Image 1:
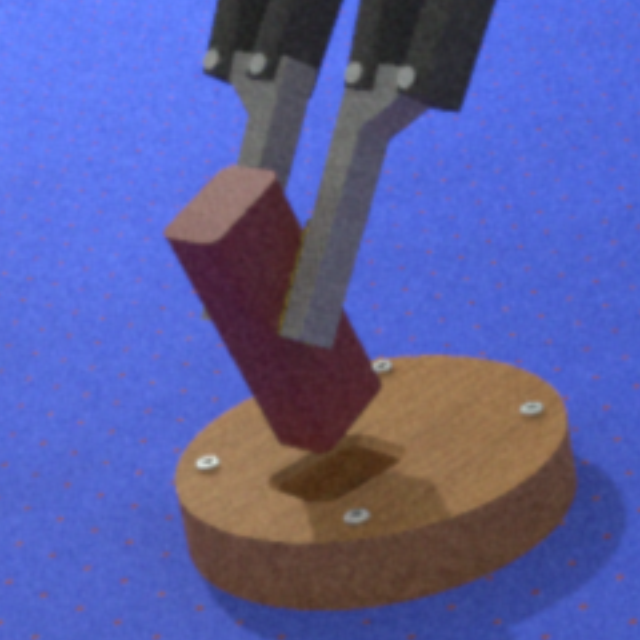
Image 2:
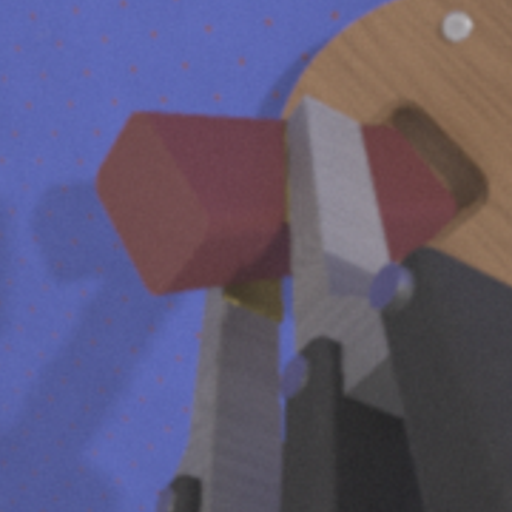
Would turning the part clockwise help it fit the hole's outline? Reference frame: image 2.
Yes.
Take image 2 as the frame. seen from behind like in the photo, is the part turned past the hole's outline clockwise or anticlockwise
anticlockwise
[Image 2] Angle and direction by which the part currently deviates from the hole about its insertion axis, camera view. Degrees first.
5° counterclockwise
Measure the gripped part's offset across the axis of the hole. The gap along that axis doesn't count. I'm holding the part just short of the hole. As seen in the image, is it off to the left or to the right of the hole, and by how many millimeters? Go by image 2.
To the right, 1 mm
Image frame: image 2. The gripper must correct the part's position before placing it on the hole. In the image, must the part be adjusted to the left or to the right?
To the left
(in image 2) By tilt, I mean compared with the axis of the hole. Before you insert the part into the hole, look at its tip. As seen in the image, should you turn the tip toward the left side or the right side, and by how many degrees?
The left side, 16 degrees
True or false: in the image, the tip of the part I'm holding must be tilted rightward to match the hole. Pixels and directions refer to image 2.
False
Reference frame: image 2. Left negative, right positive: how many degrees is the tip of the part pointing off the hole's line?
16°
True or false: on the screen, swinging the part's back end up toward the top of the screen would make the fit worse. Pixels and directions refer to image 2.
True
